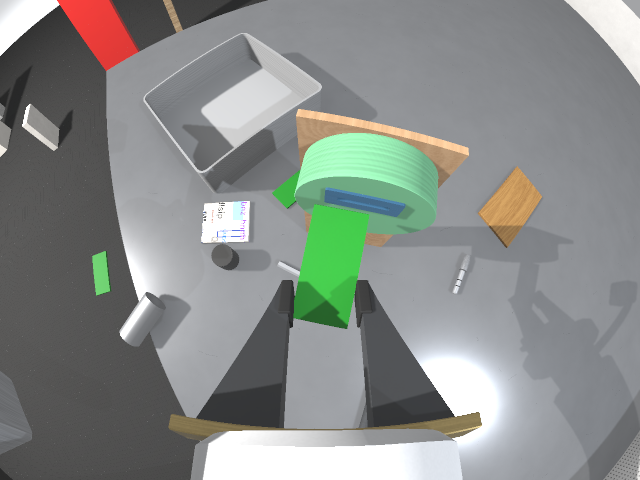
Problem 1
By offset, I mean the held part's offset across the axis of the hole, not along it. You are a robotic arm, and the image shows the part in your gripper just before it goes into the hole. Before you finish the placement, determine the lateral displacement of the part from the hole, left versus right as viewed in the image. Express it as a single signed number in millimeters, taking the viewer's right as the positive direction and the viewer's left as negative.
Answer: -10.1 mm

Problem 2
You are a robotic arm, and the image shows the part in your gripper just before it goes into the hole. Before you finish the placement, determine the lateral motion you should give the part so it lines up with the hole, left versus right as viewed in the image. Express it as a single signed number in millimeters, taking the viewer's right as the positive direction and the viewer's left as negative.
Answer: +10.1 mm

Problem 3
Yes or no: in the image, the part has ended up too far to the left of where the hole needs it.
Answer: Yes

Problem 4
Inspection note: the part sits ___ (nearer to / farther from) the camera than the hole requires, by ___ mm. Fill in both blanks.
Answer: Nearer to, 9.2 mm

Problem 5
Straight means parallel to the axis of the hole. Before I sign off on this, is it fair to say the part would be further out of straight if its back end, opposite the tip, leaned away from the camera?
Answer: Yes

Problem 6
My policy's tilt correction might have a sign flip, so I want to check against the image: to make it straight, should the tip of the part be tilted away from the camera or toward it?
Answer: The tip should be tilted away from the camera.

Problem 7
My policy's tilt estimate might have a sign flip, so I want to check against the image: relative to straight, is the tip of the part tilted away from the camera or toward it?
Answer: The tip is tilted toward the camera.
